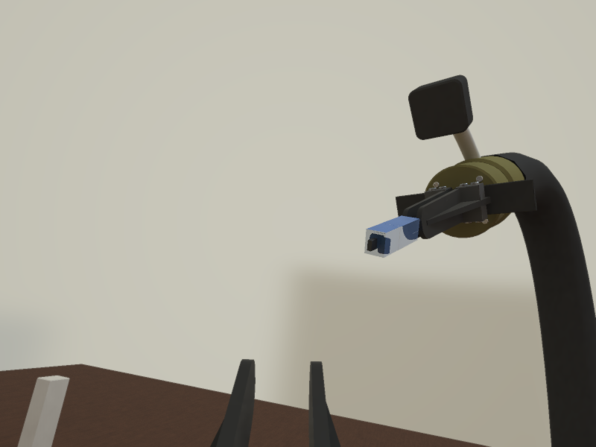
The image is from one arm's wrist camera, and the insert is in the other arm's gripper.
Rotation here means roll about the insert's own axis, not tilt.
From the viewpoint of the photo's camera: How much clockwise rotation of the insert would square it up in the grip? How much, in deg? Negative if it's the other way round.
-14
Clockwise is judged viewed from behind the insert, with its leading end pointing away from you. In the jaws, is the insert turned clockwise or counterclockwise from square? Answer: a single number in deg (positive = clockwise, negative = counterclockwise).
-14
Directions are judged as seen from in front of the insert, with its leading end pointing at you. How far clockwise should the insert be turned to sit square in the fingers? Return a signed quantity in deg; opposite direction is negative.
-14
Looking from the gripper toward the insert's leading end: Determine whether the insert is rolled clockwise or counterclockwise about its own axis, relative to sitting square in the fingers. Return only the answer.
counterclockwise
